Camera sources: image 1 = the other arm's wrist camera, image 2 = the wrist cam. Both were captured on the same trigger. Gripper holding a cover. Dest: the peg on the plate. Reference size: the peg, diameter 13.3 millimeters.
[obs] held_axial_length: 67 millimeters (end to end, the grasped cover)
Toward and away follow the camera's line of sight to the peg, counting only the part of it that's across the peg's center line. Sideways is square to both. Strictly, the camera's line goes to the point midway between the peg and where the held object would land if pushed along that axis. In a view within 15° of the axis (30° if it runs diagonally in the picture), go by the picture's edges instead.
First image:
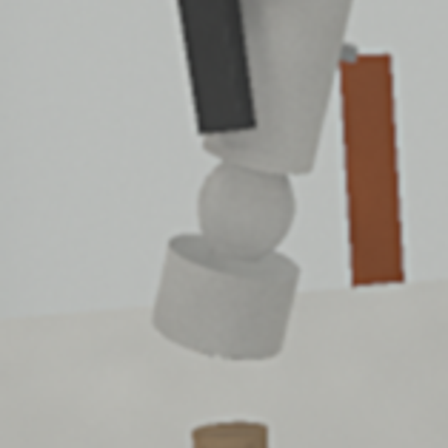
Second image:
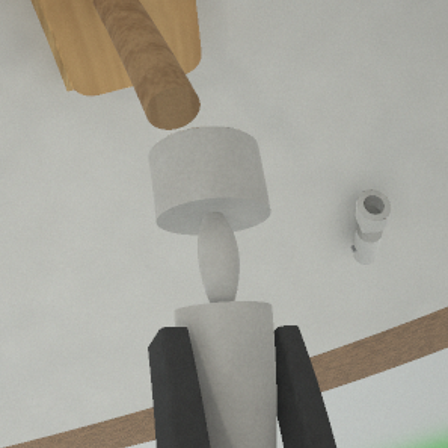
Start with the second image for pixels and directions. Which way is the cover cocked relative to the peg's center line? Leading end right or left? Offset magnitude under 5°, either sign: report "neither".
Right
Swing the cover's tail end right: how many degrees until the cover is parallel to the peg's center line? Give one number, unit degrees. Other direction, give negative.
13
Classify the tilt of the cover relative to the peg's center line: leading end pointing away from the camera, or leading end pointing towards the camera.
Towards
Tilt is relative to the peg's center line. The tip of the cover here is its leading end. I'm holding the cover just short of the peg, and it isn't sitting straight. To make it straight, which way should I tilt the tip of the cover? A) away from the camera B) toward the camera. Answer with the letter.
A
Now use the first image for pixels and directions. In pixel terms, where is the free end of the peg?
[229, 429]
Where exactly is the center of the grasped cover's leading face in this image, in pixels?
[216, 334]
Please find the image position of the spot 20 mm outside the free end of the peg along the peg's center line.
[223, 315]
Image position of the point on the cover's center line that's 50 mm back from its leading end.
[279, 61]
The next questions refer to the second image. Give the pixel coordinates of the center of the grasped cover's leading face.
[203, 152]
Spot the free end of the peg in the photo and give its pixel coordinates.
[173, 109]
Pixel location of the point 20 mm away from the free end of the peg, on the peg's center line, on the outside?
[201, 171]
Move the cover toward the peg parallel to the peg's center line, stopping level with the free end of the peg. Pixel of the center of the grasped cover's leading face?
[179, 103]
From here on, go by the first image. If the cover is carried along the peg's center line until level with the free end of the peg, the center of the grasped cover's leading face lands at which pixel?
[221, 427]
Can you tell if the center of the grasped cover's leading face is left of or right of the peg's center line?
Left
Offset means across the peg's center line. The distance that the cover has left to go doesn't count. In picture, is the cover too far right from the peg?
No
